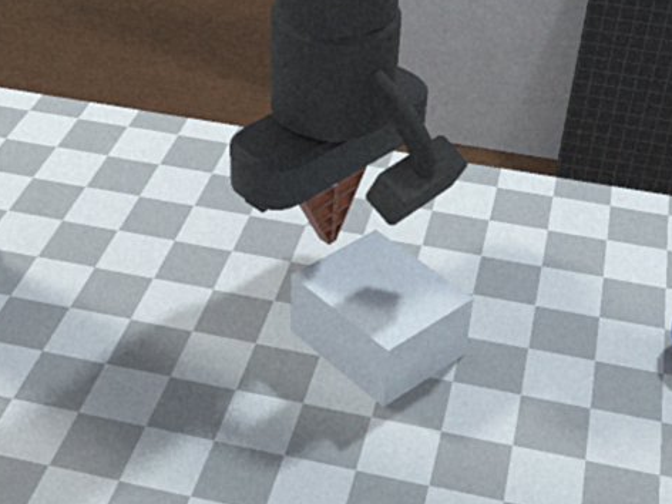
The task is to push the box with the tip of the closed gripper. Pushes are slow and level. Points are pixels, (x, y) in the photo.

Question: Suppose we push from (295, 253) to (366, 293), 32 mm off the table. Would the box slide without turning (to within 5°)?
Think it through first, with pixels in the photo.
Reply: In the photo, it goes mostly right.
The center of mass is at (379, 314). Projected to the push's height, it's at (380, 301).
The push's line passes through the center of mass.
Pushing right, through the center of mass, slides it with almost no turn.
Answer: Yes
